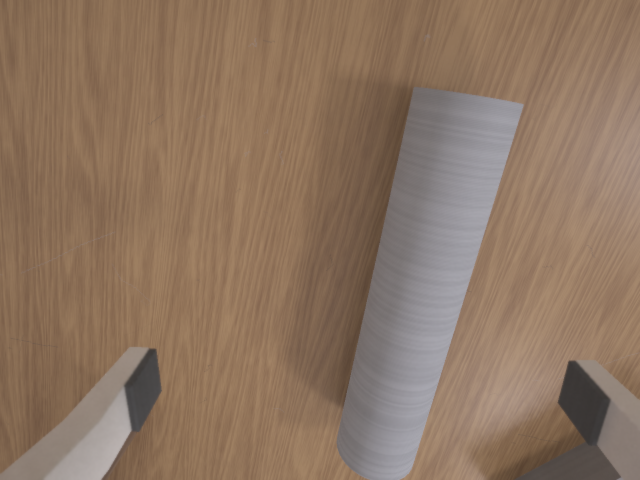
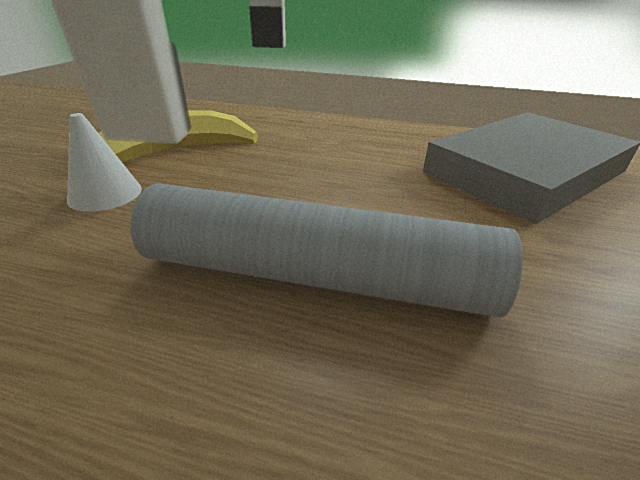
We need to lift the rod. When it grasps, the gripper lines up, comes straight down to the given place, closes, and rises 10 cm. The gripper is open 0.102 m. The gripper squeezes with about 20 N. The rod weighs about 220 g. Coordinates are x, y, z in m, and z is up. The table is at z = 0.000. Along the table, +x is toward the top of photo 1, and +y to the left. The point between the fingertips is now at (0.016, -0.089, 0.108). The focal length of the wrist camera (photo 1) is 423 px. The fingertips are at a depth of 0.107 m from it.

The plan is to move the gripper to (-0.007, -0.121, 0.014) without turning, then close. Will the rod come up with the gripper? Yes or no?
Yes

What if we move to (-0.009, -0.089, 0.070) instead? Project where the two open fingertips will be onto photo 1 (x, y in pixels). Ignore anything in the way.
(208, 359) and (492, 367)
